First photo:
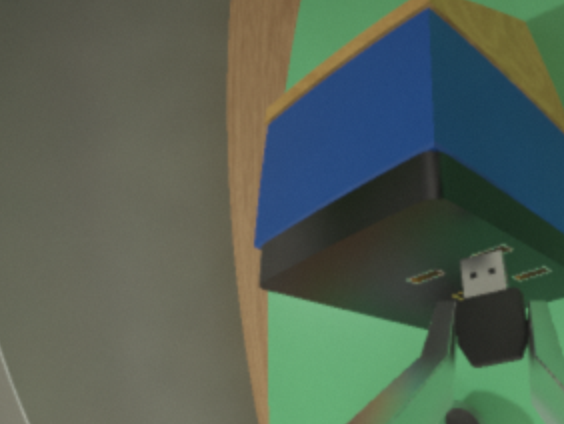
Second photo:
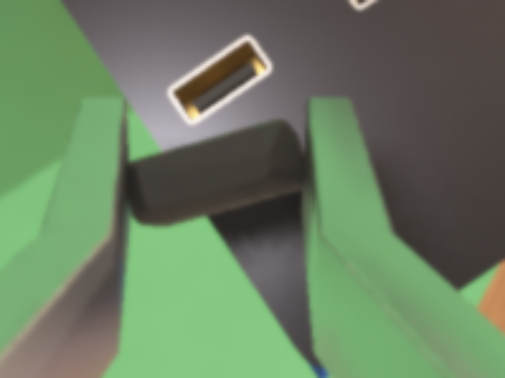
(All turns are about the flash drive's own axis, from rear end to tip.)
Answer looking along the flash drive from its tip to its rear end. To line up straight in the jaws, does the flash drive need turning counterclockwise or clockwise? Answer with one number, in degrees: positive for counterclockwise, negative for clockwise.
15

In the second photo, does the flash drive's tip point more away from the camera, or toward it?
Away

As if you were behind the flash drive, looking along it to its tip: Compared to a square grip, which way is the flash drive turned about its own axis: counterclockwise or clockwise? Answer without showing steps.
Counterclockwise

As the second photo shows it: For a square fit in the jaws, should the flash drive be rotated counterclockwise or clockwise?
Clockwise

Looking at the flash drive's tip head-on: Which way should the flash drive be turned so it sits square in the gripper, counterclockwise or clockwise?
Counterclockwise
